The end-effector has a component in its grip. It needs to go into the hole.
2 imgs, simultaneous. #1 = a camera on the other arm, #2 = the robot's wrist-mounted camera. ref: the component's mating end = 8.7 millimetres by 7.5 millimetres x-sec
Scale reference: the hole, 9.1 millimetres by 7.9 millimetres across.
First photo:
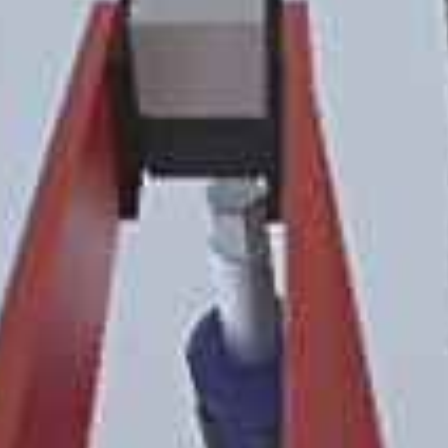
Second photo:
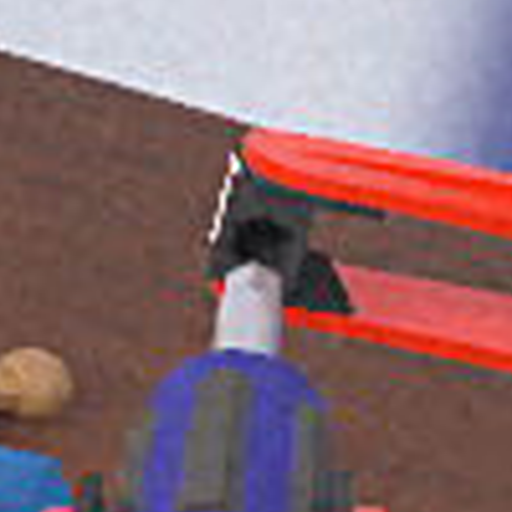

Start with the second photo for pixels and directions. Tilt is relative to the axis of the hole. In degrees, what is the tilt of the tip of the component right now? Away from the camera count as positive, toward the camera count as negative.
-3°
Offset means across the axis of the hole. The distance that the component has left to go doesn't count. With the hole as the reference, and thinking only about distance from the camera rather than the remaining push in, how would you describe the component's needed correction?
Closer to the camera
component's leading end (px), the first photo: (232, 191)
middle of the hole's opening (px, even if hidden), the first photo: (208, 140)
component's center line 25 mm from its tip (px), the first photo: (247, 296)
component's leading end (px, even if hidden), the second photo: (253, 288)
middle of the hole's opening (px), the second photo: (260, 246)
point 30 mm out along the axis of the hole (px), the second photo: (254, 324)
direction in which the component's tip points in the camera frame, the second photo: [0.02, -0.56, 0.83]
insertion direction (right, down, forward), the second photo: [-0.01, -0.51, 0.86]
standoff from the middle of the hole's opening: 10.1 mm
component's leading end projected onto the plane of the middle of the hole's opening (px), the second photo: (255, 263)
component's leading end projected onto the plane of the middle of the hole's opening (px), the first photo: (230, 140)
